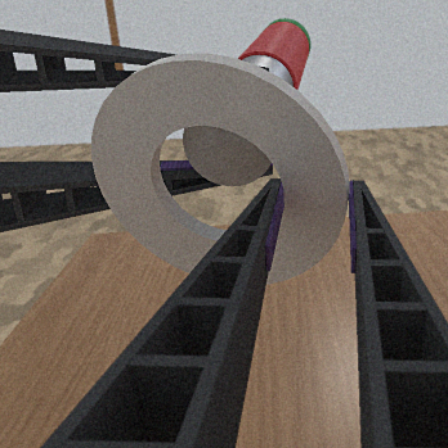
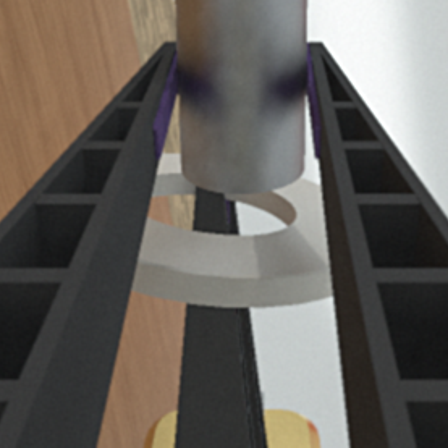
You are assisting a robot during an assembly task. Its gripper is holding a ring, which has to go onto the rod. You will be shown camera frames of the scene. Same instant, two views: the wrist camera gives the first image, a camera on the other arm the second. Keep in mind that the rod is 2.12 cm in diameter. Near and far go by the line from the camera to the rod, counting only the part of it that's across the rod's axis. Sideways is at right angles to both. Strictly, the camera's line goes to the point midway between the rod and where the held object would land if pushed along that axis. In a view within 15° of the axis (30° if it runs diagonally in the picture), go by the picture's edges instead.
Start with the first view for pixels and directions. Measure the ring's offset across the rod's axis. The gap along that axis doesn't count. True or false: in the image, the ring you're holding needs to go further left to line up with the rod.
True
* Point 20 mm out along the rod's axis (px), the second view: (244, 268)
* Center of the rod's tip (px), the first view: (228, 144)
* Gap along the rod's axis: 6 mm

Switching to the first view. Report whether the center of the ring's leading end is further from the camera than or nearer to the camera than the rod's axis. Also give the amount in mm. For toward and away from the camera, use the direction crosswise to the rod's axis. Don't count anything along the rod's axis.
Further, 5 mm

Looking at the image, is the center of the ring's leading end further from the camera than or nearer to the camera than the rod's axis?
Further
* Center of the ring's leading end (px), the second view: (211, 200)
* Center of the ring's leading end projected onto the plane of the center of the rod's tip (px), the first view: (229, 167)
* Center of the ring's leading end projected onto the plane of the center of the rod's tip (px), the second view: (210, 166)

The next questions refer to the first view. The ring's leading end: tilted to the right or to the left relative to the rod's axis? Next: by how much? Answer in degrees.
Right, 3°

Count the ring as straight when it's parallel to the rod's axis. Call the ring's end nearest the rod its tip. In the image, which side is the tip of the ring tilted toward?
Right
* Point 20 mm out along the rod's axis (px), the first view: (209, 179)
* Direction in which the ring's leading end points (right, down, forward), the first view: [0.17, -0.55, 0.82]

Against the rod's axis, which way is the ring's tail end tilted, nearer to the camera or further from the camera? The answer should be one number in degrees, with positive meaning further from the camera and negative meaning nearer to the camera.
12

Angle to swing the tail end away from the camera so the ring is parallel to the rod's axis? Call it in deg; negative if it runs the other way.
-12
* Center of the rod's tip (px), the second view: (243, 165)
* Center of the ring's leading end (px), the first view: (223, 177)
